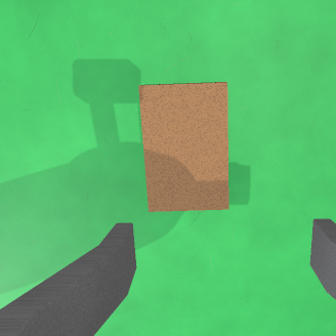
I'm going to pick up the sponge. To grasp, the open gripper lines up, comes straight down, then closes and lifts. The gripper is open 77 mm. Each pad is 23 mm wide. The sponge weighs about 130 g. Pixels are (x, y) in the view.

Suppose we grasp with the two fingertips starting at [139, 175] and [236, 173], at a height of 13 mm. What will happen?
It's held firmly, and lifts cleanly.
